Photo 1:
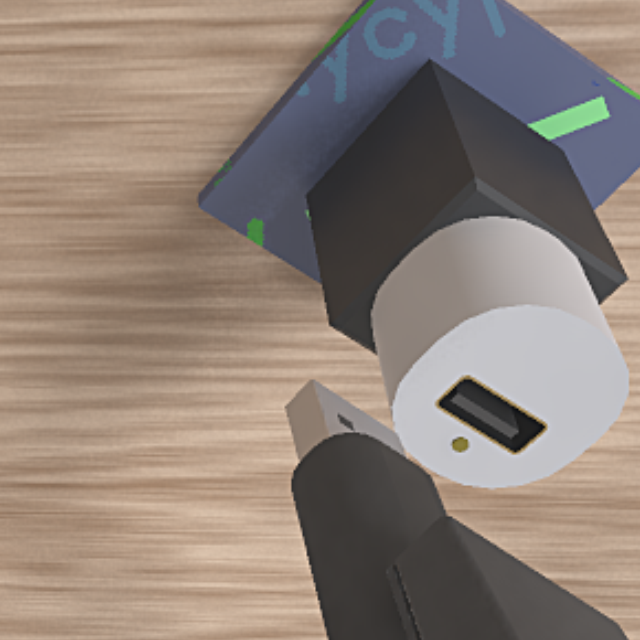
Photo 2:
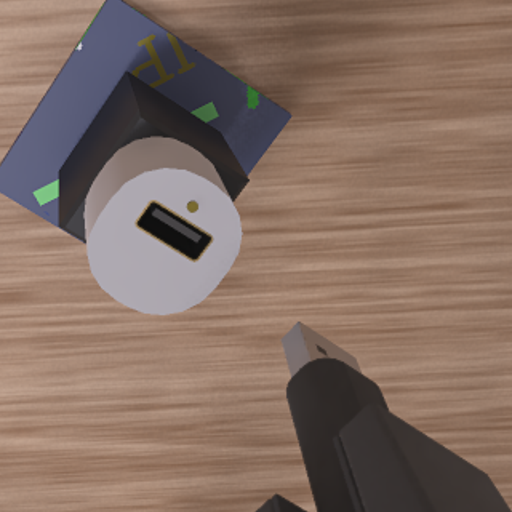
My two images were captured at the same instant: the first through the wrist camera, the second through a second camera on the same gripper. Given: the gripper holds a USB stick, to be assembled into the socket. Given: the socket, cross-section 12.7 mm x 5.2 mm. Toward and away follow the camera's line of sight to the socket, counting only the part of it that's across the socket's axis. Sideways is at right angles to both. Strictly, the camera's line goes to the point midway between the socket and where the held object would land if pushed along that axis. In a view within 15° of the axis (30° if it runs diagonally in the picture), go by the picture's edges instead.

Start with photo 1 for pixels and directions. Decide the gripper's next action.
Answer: Swing the USB stick's back end 4.6° left and 4.2° away from the camera, pivoting on its leading end. Shift the USB stick 15.9 mm right and 19.1 mm away from the camera. Then guide it straight in.

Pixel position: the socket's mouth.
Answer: (491, 415)

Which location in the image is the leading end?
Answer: (341, 420)

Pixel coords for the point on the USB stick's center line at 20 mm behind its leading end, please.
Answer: (378, 535)

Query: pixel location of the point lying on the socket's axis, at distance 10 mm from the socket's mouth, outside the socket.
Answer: (508, 469)

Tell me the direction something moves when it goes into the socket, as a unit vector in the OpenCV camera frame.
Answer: [0.10, -0.54, 0.83]

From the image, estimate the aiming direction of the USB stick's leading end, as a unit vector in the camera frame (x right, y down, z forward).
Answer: [0.05, -0.46, 0.88]

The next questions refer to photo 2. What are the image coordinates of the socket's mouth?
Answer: (174, 231)

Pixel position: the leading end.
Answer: (318, 348)

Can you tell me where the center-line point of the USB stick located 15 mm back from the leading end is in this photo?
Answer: (337, 405)

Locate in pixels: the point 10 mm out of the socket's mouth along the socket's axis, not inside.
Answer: (181, 253)

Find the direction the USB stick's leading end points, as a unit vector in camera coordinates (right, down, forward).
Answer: [0.05, -0.46, 0.88]

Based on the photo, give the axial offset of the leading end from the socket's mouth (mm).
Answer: 19.2 mm

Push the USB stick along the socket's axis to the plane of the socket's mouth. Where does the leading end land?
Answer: (291, 298)

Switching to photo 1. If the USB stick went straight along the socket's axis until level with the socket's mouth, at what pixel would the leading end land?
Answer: (323, 318)

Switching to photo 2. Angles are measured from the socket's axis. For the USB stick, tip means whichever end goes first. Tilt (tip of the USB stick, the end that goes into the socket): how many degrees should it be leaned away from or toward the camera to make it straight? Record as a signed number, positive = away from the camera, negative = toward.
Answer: 3.7°
